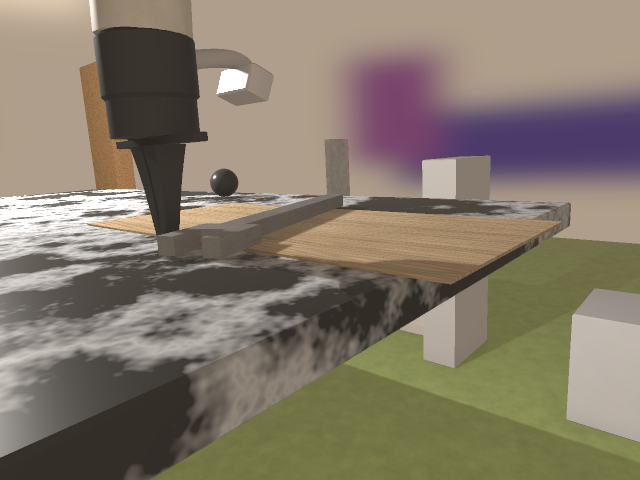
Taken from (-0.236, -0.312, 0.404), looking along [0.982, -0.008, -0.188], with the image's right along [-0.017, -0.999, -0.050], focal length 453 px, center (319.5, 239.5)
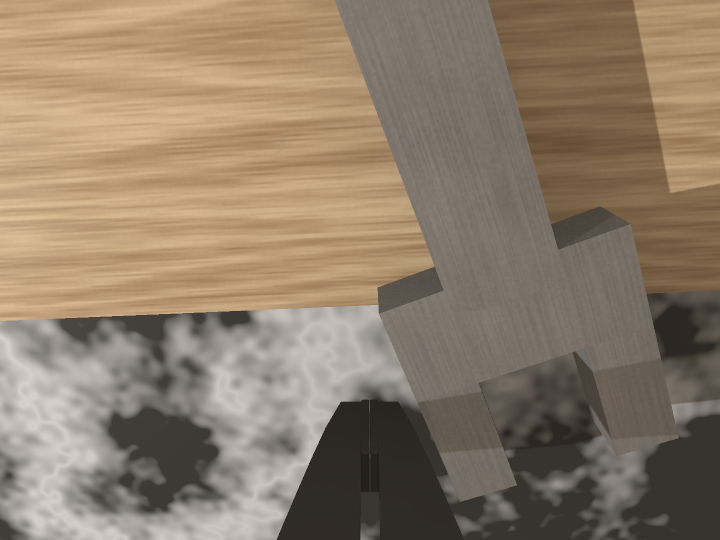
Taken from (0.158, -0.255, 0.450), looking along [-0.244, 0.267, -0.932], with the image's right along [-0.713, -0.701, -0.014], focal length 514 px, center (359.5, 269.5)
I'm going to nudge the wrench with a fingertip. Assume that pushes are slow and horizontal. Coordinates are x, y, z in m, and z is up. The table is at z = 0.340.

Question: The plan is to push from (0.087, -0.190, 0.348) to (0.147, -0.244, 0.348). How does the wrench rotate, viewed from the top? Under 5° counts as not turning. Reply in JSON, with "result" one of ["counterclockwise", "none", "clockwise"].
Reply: {"result": "none"}
